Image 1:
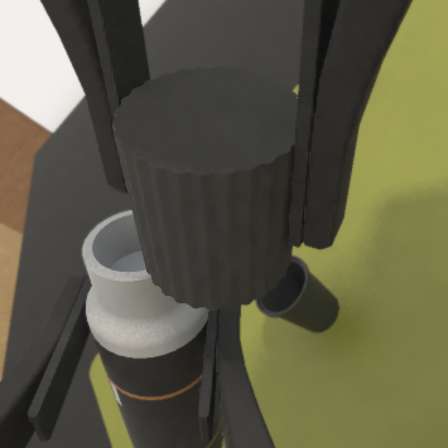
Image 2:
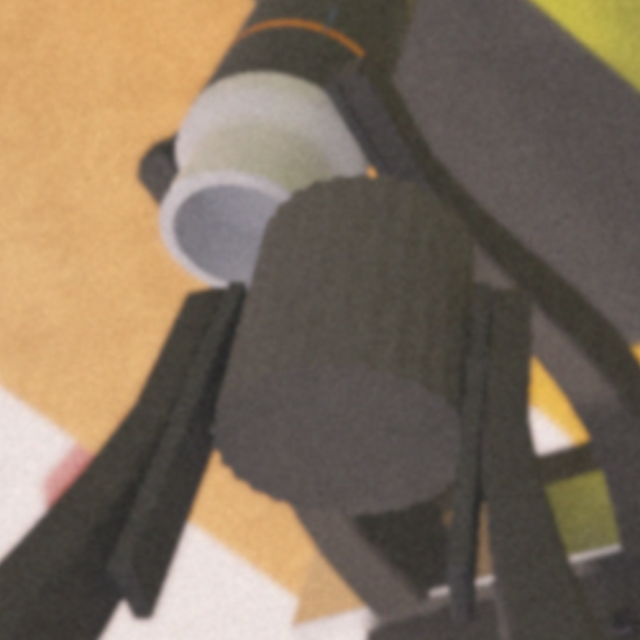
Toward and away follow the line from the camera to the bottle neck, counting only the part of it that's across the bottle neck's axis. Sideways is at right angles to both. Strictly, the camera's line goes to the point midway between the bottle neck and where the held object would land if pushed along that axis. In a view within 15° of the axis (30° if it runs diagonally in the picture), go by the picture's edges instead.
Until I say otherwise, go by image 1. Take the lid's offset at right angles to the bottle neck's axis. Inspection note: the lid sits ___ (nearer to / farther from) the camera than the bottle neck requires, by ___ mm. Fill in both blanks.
Nearer to, 10 mm
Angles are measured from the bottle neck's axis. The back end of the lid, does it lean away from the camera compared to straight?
No
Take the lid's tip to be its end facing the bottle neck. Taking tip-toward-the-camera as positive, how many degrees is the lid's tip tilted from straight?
-6 degrees
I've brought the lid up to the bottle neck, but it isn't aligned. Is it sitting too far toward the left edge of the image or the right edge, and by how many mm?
The right edge, 15 mm
